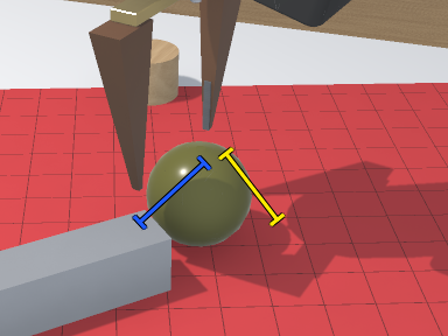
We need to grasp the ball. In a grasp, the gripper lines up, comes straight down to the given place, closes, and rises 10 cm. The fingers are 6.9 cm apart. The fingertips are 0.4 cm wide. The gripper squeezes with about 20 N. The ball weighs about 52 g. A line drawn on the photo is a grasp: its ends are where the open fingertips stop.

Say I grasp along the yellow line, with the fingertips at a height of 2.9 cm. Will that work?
No.
